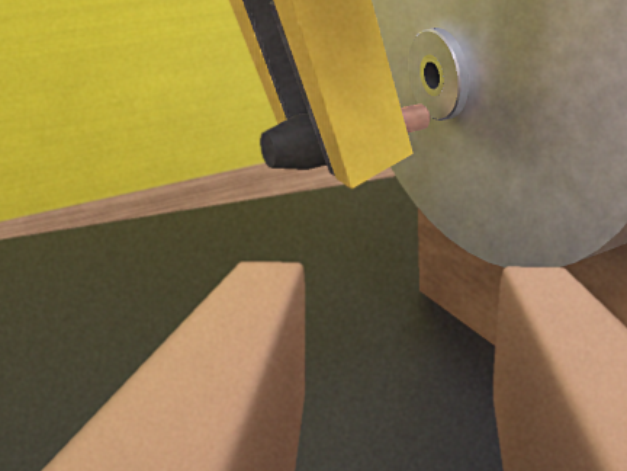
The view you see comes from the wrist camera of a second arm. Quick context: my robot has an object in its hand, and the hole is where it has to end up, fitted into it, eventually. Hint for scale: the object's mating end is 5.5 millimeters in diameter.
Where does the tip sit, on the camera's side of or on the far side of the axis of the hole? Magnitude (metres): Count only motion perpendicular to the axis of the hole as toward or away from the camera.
Far side, 0.0021 m
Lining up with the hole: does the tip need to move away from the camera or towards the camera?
Towards
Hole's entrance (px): (431, 75)
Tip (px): (425, 115)
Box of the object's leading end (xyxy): [420, 106, 430, 124]
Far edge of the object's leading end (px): (420, 116)
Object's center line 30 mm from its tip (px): (298, 143)
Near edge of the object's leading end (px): (430, 114)
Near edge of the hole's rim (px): (439, 73)
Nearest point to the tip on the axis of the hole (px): (422, 77)
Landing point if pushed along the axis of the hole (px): (434, 113)
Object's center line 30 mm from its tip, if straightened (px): (298, 143)
